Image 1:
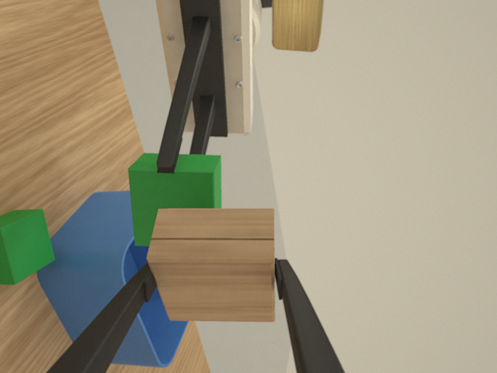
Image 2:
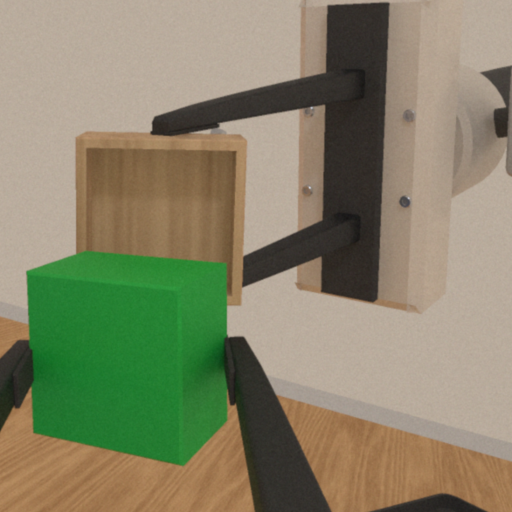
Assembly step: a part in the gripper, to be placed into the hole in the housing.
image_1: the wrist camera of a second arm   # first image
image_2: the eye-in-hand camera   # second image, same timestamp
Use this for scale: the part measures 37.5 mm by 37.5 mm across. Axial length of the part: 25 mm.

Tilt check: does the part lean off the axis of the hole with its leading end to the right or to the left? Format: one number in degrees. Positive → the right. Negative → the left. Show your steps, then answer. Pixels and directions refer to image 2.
Leading end at (155, 332)
20 mm back along its center line: (113, 358)
If it were straight, that would be at (152, 363)
The difference has a component of 39.8 px to the left
At about 4.64 px/mm, that's 39.8 / 4.64 = 8.6 mm
Its rear end leans asin(8.6 / 20) = 25° that way, so its leading end points to the right
Final answer: +25

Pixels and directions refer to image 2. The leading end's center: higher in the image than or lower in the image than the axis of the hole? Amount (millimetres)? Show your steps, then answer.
Leading end at (155, 332), hole at (159, 223)
Gap along the axis ≈ 17.9 mm
Pushed straight in, it lands at (157, 310)
Its miss has a component of 86.8 px toward the bottom of the picture
Scale that way ≈ 3.71 px/mm
Offset = 86.8 / 3.71 = 23.4 mm
Final answer: 23.4 mm lower

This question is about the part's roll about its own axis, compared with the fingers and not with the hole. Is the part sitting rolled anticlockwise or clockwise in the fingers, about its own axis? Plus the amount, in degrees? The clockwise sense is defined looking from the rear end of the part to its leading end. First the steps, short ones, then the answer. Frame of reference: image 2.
Across its leading end, its midline runs from (154, 258) to (156, 404)
Square in the fingers, that would run from (153, 258) to (157, 404)
So it's rolled about 0°
Final answer: 0°

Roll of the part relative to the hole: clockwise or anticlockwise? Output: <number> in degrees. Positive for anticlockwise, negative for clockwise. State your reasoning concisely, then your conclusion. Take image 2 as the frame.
Across its leading end, its midline runs from (154, 258) to (156, 404)
Matched to the hole, that would run from (156, 258) to (154, 403)
So it's rolled about 2° anticlockwise
Final answer: +2
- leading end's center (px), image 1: (172, 210)
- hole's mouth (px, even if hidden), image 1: (221, 242)
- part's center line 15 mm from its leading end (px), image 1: (179, 197)
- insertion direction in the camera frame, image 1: [-0.04, 0.72, -0.69]
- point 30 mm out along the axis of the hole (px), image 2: (156, 248)
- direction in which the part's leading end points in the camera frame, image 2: [0.43, -0.13, 0.89]
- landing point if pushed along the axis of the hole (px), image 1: (165, 243)

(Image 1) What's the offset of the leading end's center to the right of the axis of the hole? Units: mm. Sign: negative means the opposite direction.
-22.7

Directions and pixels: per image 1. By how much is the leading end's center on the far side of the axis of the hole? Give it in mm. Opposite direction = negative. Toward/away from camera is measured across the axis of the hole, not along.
+5.6

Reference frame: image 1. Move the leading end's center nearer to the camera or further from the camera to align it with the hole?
nearer
